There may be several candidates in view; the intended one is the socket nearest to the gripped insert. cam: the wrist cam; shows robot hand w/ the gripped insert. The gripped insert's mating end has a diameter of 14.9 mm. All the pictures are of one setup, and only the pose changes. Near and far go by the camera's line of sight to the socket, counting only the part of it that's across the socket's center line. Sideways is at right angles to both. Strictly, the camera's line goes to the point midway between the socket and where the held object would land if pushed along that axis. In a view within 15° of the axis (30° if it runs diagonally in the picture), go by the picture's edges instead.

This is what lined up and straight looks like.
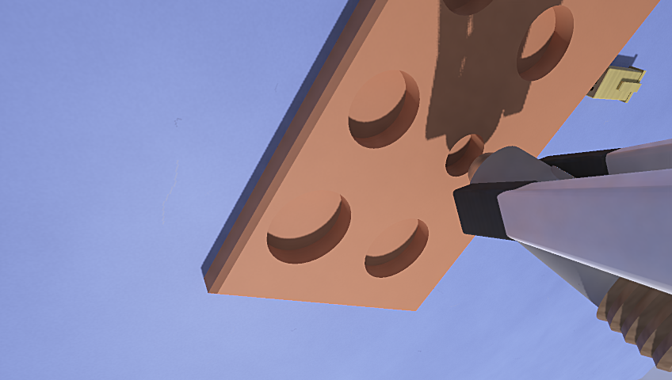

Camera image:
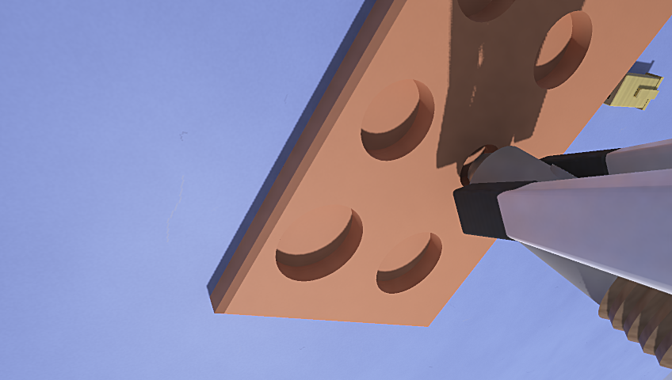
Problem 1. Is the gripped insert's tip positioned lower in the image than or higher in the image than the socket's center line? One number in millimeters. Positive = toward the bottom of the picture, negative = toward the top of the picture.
0.0

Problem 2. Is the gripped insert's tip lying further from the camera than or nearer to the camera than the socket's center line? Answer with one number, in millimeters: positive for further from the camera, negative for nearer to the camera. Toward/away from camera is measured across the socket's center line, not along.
-0.1

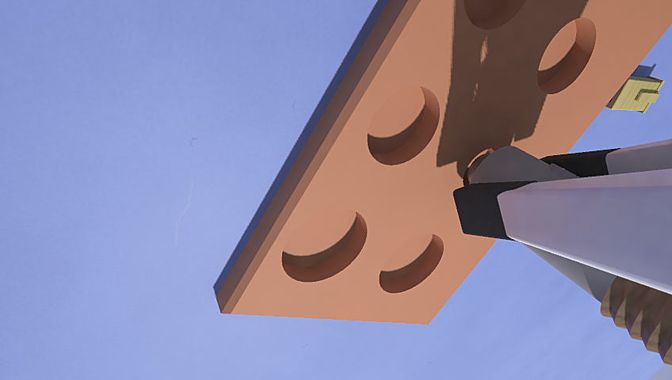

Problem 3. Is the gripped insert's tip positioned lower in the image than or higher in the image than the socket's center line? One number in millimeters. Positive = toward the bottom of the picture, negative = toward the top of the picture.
-0.1

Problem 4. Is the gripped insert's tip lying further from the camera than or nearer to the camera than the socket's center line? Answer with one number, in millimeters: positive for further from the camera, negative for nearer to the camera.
-2.4
